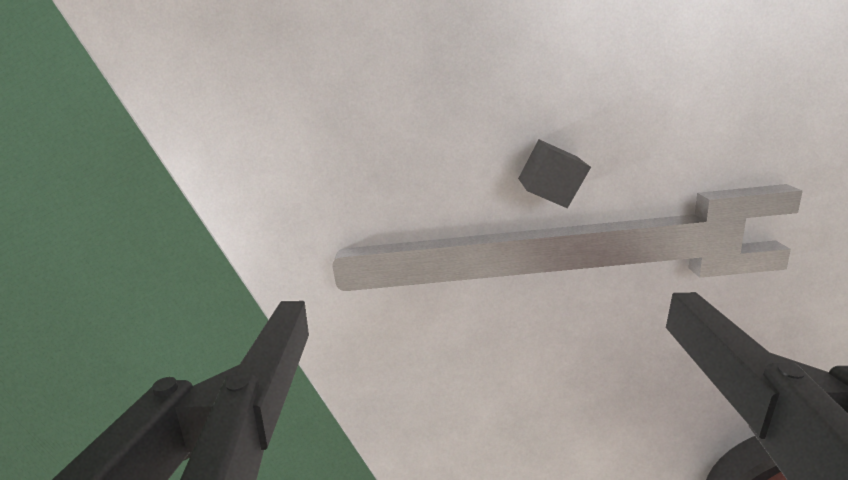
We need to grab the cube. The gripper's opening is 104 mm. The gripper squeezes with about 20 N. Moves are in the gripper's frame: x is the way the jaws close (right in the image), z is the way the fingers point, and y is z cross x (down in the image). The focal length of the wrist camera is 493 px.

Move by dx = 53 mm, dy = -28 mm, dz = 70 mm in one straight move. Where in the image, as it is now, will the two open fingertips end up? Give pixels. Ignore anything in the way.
(470, 160) and (732, 155)

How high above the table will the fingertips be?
39 mm

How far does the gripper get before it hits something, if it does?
All the way

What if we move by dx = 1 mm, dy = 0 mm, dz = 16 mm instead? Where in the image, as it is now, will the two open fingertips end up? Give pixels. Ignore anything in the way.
(321, 291) and (648, 284)

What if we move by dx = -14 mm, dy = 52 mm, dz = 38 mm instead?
(306, 380) and (566, 374)

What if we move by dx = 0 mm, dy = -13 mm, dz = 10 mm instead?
(309, 261) and (660, 253)

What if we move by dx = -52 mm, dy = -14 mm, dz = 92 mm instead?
(229, 184) and (462, 179)
